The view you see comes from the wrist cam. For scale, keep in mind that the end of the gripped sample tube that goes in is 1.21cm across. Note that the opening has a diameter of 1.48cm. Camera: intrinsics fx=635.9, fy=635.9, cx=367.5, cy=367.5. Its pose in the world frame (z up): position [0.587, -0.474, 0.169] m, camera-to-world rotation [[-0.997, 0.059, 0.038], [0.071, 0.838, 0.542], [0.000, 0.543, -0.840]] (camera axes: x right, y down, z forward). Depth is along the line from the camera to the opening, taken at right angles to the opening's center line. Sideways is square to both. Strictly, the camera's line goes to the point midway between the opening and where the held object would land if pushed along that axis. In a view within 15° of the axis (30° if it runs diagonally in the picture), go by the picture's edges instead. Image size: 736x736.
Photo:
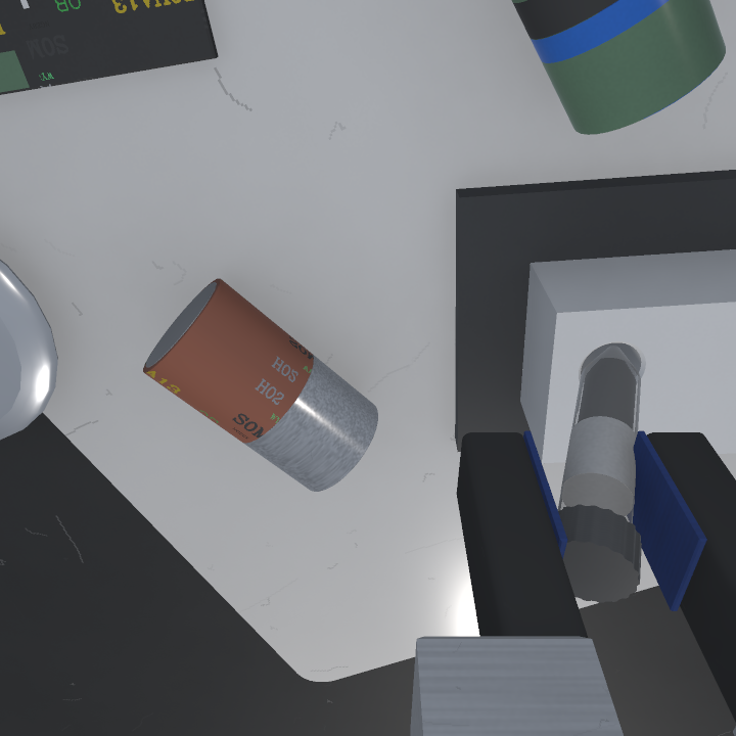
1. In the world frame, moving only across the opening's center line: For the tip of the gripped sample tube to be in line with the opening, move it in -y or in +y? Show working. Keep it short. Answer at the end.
Move right ≈ -2.5 mm, along [-0.85, -0.53, 0.00]
Move away from the camera ≈ 12.7 mm, along [-0.53, 0.85, 0.00]
y: -2.5 × -0.53 + 12.7 × 0.85 = 12.1 mm
So: +y
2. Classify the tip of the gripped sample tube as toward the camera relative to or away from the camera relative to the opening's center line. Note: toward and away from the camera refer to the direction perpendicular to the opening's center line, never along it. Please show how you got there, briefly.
Leading end at [613, 351], opening at [611, 370]
Gap along the axis ≈ 10.3 mm
Pushed straight in, it lands at [599, 328]
Its miss has a component of 42.2 px toward the camera
Scale that way ≈ 3.32 px/mm
Offset = 42.2 / 3.32 = 12.7 mm
So: Toward
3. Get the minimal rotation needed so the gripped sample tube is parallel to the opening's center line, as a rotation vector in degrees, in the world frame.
[5, -21, 0]
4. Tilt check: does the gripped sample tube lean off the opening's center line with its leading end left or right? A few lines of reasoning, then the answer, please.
Leading end at [613, 351]
50 mm back along its center line: [593, 522]
If it were straight, that would be at [715, 514]
The difference has a component of 109.2 px left
At about 6.34 px/mm, that's 109.2 / 6.34 = 17.2 mm
Its tail end leans asin(17.2 / 50) = 20° that way, so its leading end points right
So: Right
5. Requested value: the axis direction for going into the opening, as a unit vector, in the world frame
[0.00, 0.00, -1.00]
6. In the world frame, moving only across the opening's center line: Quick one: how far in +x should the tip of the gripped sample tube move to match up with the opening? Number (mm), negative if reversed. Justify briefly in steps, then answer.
Move right ≈ -2.5 mm, along [-0.85, -0.53, 0.00]
Move away from the camera ≈ 12.7 mm, along [-0.53, 0.85, 0.00]
x: -2.5 × -0.85 + 12.7 × -0.53 = -4.6 mm
So: -4.6
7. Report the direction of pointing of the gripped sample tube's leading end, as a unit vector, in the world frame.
[-0.35, -0.08, -0.93]
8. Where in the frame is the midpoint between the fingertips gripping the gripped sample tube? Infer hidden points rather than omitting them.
[575, 465]
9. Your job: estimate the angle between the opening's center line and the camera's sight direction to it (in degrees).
39
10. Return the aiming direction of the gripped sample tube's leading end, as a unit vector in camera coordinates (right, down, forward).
[0.35, -0.60, 0.72]
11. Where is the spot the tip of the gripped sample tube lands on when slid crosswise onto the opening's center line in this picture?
[626, 393]
